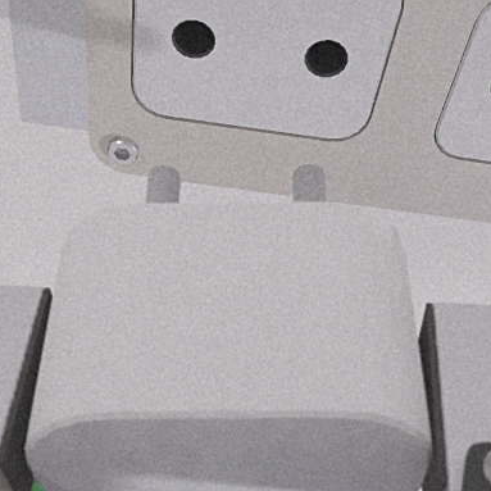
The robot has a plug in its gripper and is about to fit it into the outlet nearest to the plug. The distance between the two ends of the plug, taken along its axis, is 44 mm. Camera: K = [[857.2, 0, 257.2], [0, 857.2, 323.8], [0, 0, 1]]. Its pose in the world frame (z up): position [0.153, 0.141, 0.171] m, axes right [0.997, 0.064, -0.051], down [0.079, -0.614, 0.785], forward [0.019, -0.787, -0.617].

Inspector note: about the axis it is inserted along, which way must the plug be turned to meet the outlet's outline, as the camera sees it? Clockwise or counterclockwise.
clockwise
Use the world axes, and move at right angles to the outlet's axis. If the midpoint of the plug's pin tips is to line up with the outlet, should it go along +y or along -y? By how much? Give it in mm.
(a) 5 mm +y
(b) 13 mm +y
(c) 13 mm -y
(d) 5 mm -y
a
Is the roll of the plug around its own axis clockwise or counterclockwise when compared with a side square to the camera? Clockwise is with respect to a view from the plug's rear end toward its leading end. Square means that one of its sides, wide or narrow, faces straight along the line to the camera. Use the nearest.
counterclockwise
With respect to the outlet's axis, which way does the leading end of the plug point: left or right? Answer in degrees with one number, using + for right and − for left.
-3
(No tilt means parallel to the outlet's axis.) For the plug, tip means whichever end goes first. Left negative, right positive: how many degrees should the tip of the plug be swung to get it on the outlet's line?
3°
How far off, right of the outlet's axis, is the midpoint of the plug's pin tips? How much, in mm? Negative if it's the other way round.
-2
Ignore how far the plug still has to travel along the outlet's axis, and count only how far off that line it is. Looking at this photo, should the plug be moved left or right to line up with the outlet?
It should be moved right.
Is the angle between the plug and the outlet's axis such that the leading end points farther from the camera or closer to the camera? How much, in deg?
1 deg closer
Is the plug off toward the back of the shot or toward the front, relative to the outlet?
Toward the back
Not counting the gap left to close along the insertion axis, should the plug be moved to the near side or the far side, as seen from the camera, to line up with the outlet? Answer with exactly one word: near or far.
near
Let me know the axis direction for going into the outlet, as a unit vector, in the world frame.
[0.00, 0.00, -1.00]
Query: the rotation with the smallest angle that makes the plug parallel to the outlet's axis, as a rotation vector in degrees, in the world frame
[-1, -3, 0]
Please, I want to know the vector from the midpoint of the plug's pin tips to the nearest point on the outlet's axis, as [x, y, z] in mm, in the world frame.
[1.8, 5.5, 0.0]
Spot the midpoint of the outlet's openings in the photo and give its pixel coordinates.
(260, 49)
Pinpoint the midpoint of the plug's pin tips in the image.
(236, 174)
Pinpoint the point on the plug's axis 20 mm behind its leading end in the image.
(234, 292)
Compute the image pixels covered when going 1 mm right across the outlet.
7.1
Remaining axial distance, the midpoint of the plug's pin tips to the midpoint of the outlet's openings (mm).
20 mm
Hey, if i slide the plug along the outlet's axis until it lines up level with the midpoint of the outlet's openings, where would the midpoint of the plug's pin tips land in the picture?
(245, 80)
